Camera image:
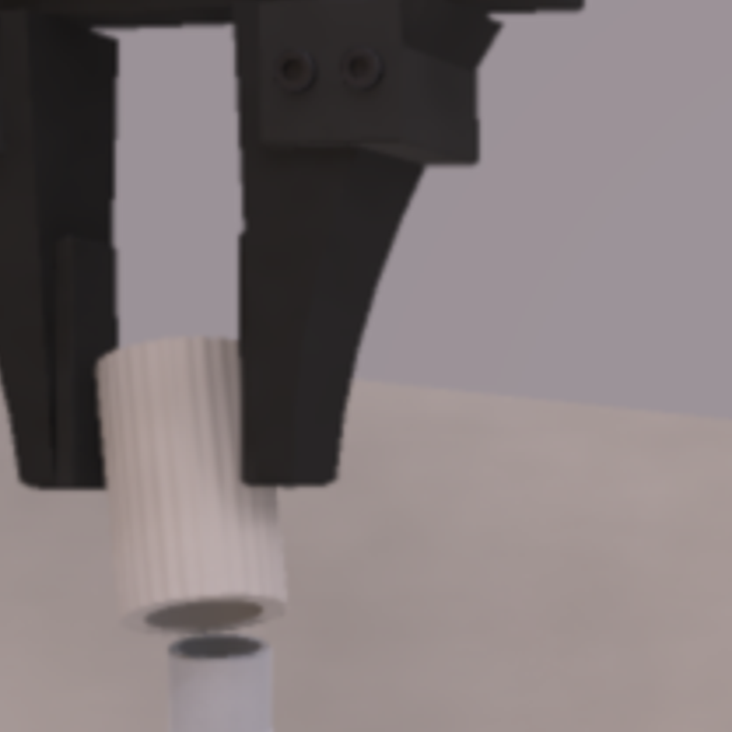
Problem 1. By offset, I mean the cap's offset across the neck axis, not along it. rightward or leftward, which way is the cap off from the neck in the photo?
leftward
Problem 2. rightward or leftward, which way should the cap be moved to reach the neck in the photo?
rightward
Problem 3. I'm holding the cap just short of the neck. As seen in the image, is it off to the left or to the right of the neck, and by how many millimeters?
To the left, 1.7 mm
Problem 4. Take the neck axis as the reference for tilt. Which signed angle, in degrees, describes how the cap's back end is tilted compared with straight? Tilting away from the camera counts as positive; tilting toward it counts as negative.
+28.6°
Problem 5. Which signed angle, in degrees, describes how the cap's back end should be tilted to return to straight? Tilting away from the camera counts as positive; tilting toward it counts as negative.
-28.6°
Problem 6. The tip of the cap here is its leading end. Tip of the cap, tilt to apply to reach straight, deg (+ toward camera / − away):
-28.6°
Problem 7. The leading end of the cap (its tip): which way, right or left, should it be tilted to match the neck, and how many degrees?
Left, 4.5°
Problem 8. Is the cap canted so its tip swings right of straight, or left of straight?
Right
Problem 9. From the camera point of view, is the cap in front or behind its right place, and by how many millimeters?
In front, 3.2 mm
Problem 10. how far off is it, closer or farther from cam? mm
closer, 3.2 mm
